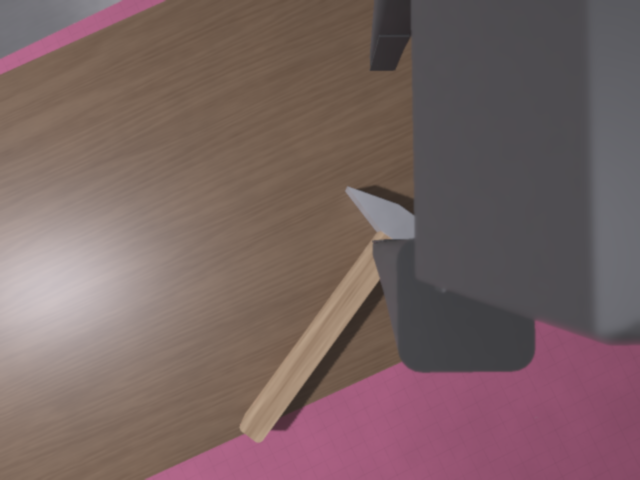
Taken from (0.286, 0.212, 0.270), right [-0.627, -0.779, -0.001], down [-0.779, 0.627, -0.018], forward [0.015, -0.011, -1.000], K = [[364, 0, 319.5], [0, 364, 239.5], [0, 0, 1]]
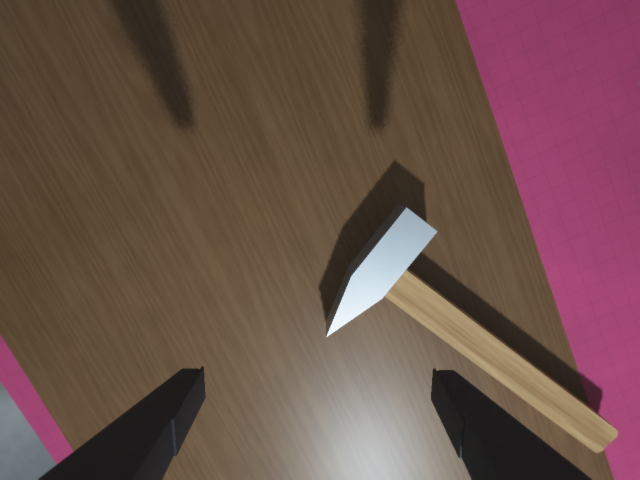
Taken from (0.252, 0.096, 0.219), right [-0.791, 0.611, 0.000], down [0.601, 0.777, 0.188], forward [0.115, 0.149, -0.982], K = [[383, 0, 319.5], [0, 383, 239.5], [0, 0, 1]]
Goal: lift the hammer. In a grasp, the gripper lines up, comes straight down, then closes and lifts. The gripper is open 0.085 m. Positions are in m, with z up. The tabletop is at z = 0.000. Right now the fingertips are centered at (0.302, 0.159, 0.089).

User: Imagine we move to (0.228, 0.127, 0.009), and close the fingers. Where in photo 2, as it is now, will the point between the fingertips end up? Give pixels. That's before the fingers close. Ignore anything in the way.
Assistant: (390, 184)

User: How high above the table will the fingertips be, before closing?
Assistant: 0.009 m

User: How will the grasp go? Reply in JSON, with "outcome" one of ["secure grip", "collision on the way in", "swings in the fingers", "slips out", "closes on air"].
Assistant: {"outcome": "closes on air"}

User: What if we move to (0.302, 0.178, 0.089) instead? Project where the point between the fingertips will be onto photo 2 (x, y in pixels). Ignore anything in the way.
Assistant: (349, 419)

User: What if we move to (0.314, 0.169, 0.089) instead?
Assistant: (309, 419)

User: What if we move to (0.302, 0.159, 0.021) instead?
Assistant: (318, 314)

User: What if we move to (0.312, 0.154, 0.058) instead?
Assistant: (293, 351)
